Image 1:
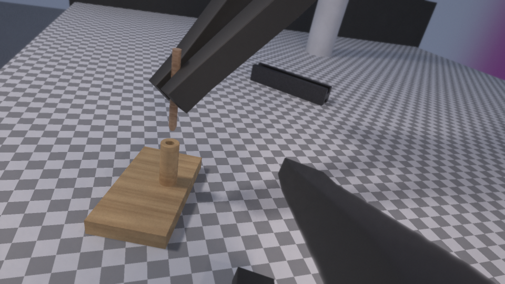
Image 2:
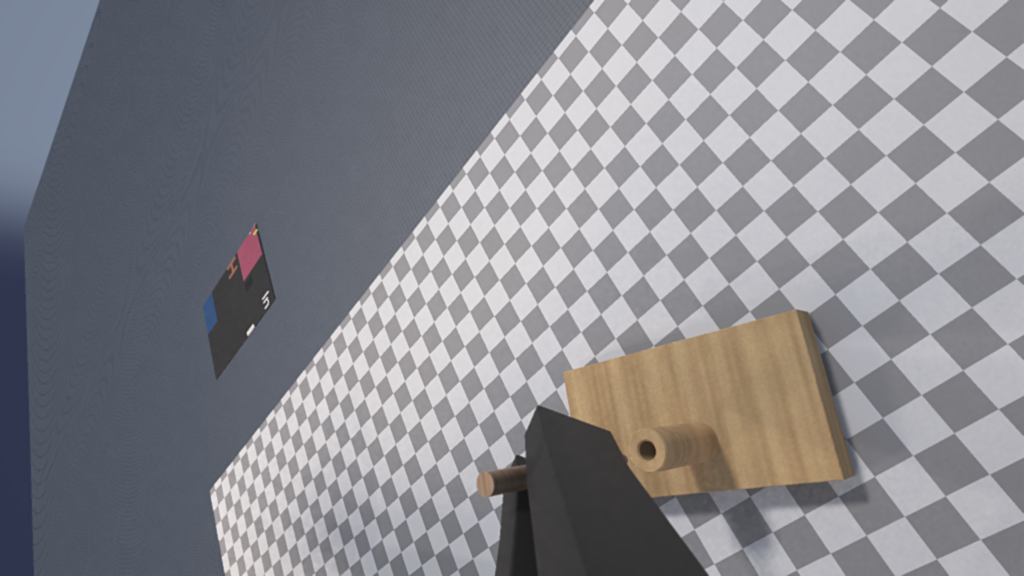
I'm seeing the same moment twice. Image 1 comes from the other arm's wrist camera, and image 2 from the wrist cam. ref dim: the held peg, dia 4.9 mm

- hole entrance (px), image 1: [170, 142]
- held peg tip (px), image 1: [172, 129]
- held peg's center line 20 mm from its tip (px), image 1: [174, 99]
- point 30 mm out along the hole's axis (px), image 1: [172, 98]
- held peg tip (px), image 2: [623, 460]
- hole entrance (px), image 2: [646, 450]
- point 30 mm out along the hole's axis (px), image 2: [578, 462]
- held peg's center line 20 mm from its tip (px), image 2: [575, 468]
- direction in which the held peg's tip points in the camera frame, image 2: [0.68, 0.10, 0.72]
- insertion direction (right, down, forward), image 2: [0.68, 0.10, 0.72]
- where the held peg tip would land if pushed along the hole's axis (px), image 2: [643, 456]
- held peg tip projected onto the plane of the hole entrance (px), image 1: [171, 143]
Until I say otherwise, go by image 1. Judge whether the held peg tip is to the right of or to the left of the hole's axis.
right
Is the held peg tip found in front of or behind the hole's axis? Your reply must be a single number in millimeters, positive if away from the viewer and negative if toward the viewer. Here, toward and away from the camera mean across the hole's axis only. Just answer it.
-2
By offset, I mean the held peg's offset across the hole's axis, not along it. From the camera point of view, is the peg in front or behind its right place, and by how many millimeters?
In front, 2 mm
